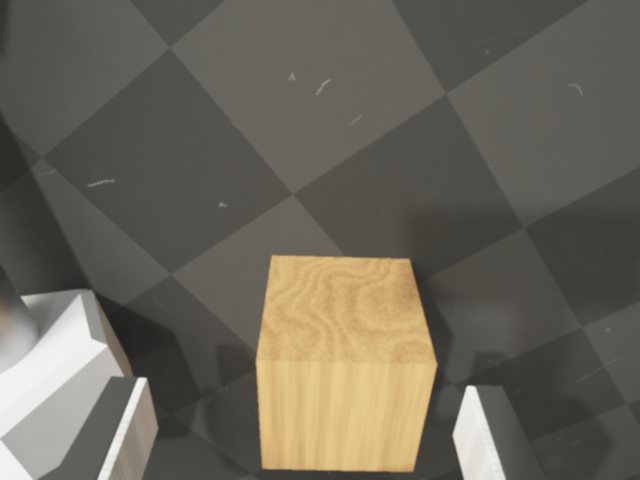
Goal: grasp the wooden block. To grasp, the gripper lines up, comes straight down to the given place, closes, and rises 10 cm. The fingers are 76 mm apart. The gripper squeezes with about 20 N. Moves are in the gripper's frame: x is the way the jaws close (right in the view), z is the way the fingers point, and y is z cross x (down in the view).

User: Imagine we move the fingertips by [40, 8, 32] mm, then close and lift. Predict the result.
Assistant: A finger hits the wooden block on the way in.

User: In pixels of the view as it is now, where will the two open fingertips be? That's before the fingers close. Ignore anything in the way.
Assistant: [316, 340] and [558, 346]

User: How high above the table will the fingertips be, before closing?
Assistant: 11 mm

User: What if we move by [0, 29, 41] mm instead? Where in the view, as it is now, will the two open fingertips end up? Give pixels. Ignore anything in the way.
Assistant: [199, 361] and [416, 366]

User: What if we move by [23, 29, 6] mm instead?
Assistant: [254, 454] and [514, 460]

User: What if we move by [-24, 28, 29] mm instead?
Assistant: [117, 383] and [349, 389]
